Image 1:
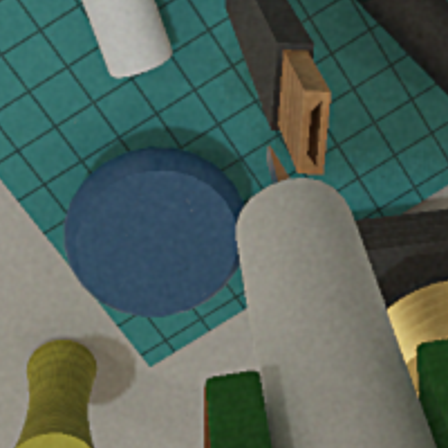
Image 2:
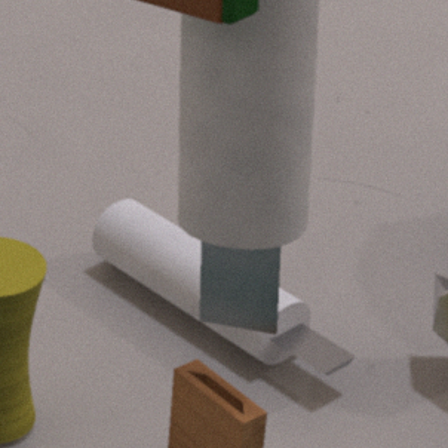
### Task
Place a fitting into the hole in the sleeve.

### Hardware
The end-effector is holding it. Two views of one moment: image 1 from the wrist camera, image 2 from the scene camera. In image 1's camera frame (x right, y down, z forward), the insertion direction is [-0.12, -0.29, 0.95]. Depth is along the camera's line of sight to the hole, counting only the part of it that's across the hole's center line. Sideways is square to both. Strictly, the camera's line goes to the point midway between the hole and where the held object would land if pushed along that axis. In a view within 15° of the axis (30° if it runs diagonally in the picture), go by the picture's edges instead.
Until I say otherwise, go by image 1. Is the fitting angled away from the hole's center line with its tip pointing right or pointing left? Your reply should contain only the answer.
Right

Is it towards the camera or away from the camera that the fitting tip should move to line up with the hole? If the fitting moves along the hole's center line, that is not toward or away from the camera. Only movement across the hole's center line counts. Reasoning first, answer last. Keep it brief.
Image 1: tip at (280, 171), hole at (314, 133)
Image 2: tip at (239, 325), hole at (219, 390)
Let g be the gap along the axis, d the offset away from image 1's camera, and s the offset to the right in image 1
s ≈ -8.0 mm
In image 1 it looks 3.3 mm out along the axis: 0.43 g + 0.9 d + 0.05 s = 3.3
In image 2 it looks 10.1 mm out along the axis: 0.79 g + 0.21 d - 0.57 s = 10.1
Solving: g = 6.8 mm, d = 0.9 mm
Answer: Towards

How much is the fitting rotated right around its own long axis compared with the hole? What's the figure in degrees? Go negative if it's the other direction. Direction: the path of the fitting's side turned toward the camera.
-33

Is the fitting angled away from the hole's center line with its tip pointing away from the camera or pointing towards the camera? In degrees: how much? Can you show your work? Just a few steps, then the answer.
If it were straight, the fitting would be seen about 27° from end-on
It's seen about 32° from end-on
Its rear end leans 32 - 27 = 5° away from the camera, so its tip points towards the camera
Answer: 5 degrees towards

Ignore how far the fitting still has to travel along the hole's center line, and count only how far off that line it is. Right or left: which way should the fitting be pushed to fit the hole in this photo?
It should be pushed to the right.

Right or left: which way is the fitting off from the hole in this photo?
It's off to the left.
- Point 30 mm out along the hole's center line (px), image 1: (352, 213)
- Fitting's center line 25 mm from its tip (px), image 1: (303, 257)
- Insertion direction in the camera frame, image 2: [0.03, 0.87, 0.50]
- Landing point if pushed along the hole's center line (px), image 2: (235, 361)
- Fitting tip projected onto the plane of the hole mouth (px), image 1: (274, 154)

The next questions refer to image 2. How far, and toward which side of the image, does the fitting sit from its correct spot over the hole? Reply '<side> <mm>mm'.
right 2.0mm

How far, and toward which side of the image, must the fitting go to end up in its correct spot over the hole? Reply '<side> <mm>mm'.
left 2.0mm

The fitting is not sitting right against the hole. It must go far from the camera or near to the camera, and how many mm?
Near to the camera, by 7.7 mm.

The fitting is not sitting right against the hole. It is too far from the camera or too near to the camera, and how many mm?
Too far from the camera, by 7.7 mm.

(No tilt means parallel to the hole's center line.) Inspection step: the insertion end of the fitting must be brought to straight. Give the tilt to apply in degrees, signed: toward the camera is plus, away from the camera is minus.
-4°
